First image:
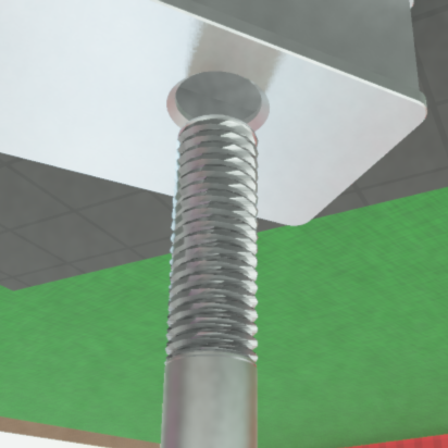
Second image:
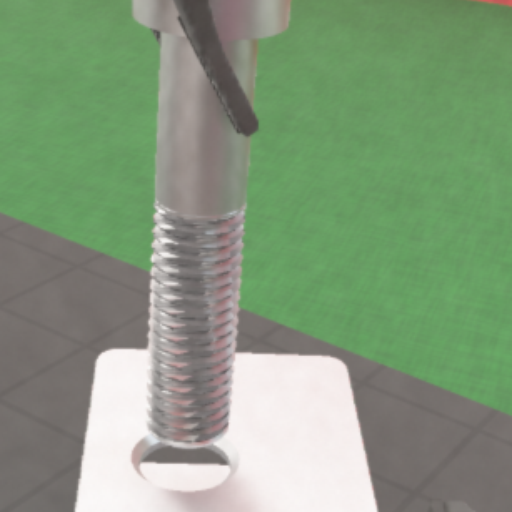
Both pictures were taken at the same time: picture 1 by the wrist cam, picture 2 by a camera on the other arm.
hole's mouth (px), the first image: (218, 108)
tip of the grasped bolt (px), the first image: (217, 139)
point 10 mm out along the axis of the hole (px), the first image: (217, 142)
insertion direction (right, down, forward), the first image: [0.00, -0.94, 0.35]
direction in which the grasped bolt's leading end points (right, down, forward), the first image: [0.00, -0.94, 0.35]
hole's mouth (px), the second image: (185, 457)
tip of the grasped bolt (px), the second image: (187, 425)
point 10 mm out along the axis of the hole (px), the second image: (187, 422)
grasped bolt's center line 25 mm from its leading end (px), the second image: (192, 332)
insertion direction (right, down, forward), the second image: [-0.08, 0.90, 0.42]
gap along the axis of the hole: 9.0 mm
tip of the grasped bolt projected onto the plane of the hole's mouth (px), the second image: (185, 457)
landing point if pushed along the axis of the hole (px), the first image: (218, 108)

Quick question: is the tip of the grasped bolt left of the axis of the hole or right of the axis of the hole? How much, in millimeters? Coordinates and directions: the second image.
0.0 mm
